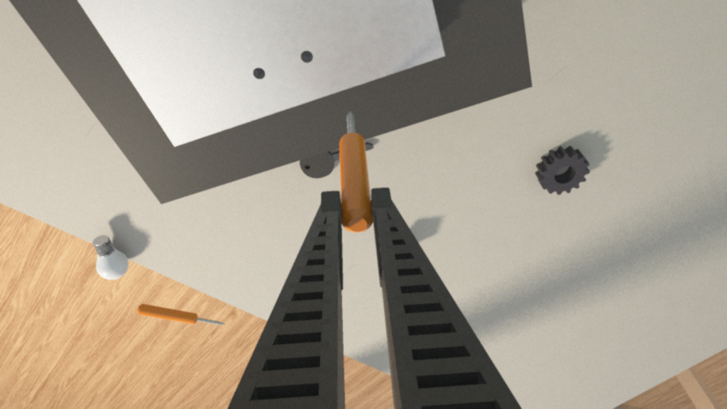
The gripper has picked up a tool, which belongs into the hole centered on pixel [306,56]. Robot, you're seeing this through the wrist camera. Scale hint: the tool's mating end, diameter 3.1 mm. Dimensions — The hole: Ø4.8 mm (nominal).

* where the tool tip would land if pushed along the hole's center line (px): (350, 111)
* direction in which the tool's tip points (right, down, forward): [-0.05, -0.60, 0.79]
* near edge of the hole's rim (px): (306, 50)
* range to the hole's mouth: 19.8 cm
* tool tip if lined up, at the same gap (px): (306, 56)

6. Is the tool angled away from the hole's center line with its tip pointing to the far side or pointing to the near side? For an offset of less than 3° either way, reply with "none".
none

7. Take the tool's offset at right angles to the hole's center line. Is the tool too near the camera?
No

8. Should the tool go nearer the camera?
Yes
